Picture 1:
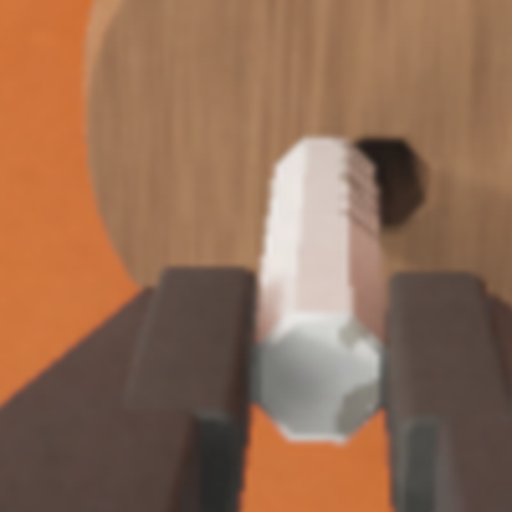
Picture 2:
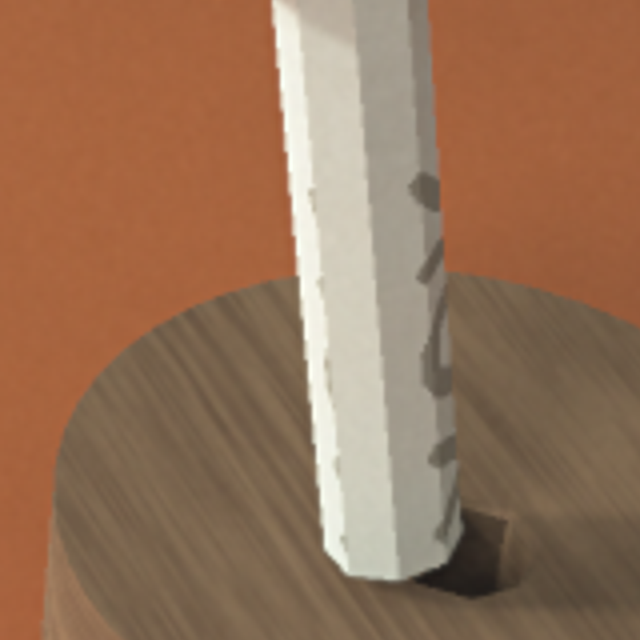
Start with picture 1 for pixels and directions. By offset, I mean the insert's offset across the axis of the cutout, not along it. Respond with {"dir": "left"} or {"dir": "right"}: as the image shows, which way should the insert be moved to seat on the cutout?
{"dir": "right"}
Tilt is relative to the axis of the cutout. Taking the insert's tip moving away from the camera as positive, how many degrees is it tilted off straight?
13°
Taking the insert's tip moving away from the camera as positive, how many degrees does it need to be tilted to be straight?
-13°
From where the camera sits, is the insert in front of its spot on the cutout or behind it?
in front
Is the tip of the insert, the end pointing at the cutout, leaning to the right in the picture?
Yes
